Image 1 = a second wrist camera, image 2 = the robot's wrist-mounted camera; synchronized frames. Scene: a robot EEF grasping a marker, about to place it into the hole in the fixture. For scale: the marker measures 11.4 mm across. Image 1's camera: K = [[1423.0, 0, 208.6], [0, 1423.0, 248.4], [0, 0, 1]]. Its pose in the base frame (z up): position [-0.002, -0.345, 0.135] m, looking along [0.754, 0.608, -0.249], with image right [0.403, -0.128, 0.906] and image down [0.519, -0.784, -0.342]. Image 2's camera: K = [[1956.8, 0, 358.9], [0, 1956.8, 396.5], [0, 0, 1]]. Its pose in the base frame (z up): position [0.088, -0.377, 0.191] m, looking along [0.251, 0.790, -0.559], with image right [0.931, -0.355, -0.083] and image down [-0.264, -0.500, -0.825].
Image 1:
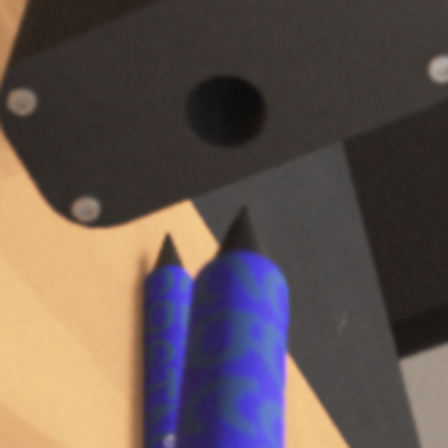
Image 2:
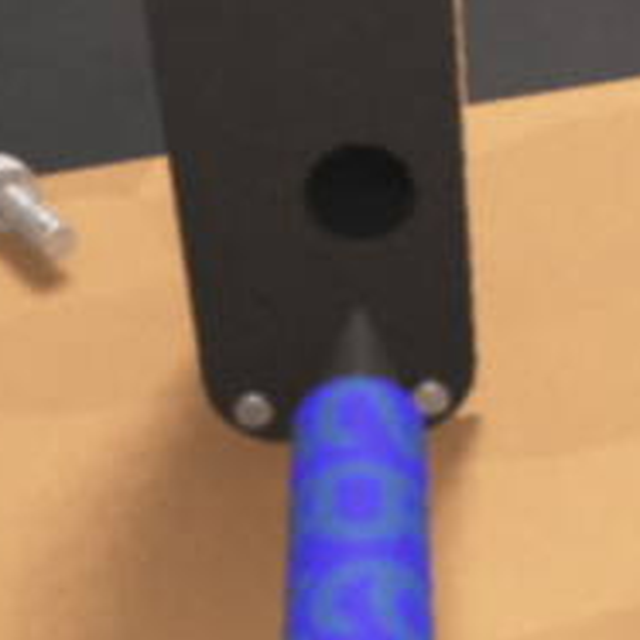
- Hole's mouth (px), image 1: (225, 113)
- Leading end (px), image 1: (244, 209)
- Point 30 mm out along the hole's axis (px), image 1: (221, 222)
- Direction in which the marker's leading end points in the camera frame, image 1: [0.06, -0.56, 0.83]
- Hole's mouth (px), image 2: (359, 196)
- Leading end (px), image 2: (358, 313)
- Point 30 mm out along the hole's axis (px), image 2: (360, 349)
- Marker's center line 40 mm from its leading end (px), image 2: (358, 605)
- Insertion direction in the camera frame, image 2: [0.00, -0.56, 0.83]
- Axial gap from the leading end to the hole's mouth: 29 mm
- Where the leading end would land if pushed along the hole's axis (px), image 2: (358, 169)
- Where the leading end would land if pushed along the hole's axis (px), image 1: (245, 105)
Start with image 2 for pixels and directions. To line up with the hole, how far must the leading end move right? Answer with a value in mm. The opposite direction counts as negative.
0
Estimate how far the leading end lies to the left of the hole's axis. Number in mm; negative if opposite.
0
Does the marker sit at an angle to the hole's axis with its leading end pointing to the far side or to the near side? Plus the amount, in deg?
Near side, 2 degrees
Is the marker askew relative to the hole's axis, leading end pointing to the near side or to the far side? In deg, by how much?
Near side, 2 degrees
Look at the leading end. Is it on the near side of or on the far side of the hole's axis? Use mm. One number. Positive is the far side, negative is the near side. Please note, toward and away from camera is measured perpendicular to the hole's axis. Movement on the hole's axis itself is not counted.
-3
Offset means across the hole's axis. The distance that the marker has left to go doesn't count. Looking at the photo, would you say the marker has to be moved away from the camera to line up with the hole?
Yes
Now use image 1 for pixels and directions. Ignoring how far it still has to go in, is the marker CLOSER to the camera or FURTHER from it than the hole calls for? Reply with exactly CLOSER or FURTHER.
CLOSER
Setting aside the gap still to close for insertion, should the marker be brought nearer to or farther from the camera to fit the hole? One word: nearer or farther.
farther
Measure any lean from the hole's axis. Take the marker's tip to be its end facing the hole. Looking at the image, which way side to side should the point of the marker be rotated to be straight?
Left
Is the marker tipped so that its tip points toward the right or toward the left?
Its tip points toward the right.
